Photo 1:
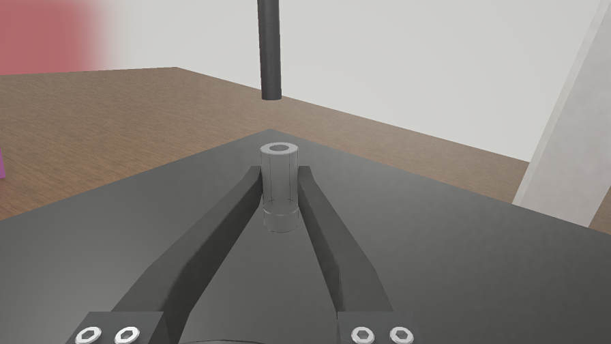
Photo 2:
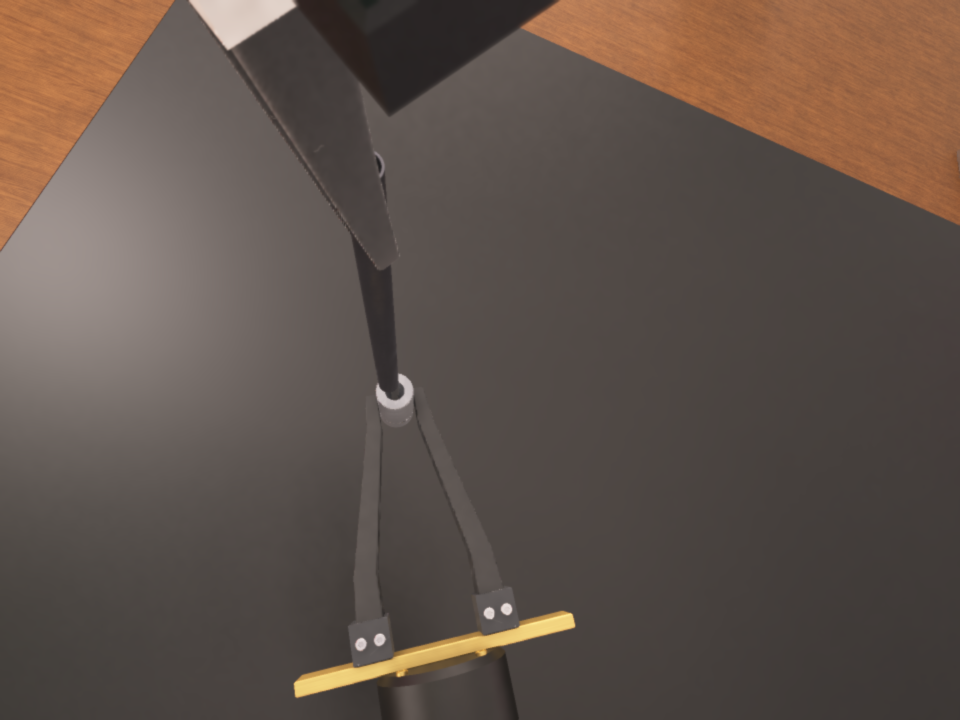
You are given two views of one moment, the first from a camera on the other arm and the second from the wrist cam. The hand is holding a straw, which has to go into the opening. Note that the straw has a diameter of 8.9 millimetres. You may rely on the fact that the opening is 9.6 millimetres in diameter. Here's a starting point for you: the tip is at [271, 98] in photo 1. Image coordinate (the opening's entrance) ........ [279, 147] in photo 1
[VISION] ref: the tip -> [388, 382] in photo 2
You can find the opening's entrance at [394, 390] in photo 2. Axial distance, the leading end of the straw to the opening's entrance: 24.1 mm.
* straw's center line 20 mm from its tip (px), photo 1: [270, 51]
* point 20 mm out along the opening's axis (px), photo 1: [278, 106]
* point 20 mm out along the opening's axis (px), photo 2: [393, 378]
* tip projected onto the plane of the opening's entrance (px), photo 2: [390, 397]
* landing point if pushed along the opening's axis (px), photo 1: [273, 149]
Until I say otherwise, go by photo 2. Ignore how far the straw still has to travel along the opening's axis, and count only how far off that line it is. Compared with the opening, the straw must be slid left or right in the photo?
Right
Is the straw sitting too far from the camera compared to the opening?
No
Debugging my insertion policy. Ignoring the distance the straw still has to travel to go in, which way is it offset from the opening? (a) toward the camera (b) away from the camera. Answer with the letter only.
a
